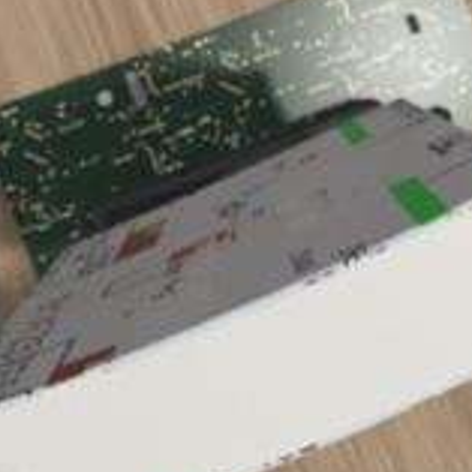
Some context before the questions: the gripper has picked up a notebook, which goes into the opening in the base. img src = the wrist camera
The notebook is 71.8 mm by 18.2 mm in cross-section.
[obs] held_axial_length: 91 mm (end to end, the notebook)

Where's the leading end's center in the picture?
x=251, y=217
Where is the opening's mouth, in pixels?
x=255, y=202
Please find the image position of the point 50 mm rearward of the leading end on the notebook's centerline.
x=253, y=286
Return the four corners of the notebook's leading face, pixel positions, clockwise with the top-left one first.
x=65, y=248, x=400, y=96, x=438, y=179, x=105, y=328
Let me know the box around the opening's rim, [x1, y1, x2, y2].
[103, 111, 404, 287]
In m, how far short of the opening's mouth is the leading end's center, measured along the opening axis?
Hard to tell from nearly end-on: roughly 0.0470 to 0.0730 m. A side view would help.
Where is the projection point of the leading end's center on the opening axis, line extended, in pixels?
x=274, y=256
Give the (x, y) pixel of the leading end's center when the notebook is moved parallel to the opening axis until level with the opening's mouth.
x=237, y=171
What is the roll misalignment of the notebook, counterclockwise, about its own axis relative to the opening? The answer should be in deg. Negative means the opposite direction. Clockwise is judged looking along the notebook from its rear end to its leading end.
5
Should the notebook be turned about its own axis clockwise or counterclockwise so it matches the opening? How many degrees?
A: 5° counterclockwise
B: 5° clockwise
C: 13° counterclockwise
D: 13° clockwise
B
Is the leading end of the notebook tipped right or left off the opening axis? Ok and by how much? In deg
right, 3°
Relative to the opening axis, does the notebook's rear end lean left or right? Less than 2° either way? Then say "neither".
left
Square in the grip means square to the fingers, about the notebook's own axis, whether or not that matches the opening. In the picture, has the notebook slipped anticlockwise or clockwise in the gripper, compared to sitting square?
anticlockwise
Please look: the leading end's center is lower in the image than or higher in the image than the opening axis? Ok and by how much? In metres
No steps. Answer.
higher, 0.0079 m
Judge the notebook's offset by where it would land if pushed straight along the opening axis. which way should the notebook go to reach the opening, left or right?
right
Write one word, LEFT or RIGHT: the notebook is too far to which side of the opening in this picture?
LEFT
